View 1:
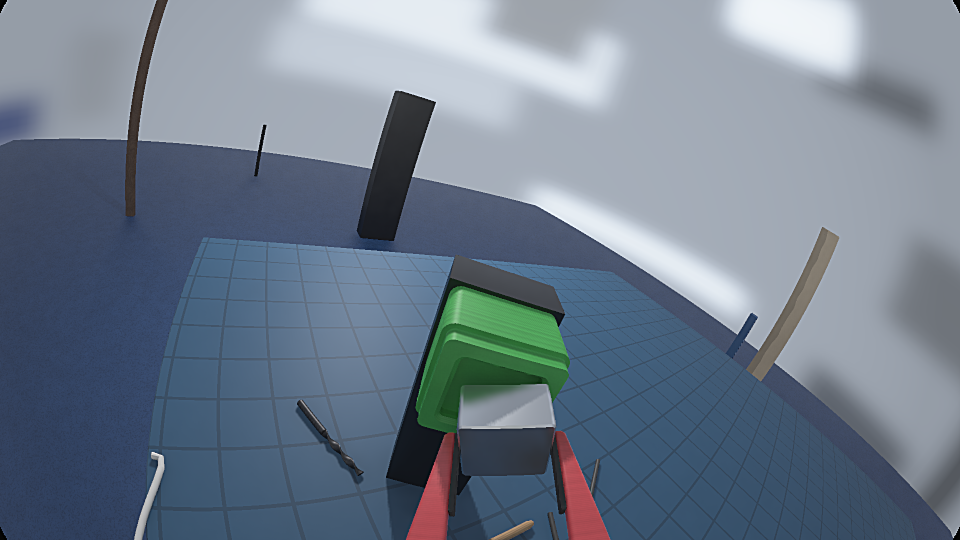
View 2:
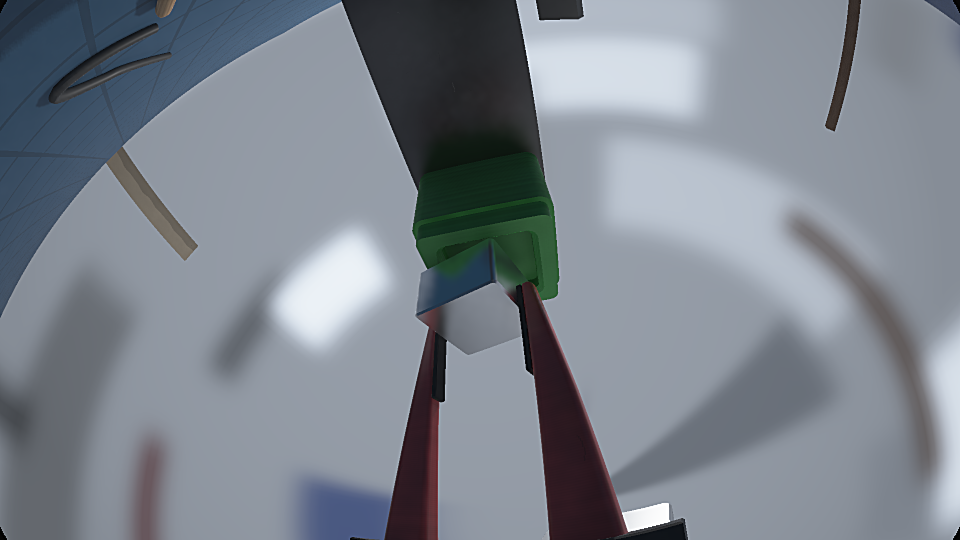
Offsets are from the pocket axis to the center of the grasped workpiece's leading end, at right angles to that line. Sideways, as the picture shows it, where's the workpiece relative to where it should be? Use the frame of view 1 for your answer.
Too far right
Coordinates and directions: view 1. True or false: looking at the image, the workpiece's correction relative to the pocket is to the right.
False
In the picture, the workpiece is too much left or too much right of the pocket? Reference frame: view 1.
Too much right
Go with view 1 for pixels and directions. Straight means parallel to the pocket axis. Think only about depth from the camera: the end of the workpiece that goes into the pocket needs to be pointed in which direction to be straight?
Away from the camera
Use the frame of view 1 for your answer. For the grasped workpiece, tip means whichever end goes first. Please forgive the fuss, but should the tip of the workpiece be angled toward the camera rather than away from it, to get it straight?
No
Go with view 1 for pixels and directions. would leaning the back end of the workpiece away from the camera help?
no
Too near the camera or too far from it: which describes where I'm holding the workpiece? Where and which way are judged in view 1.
Too far from it.
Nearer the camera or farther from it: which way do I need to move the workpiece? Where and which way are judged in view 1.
Nearer the camera.
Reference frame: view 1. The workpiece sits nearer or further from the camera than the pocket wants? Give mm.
Further, 3.1 mm.
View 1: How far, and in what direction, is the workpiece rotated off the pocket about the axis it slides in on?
20 degrees counterclockwise
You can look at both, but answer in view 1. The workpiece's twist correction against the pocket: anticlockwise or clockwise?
The twist correction is clockwise.
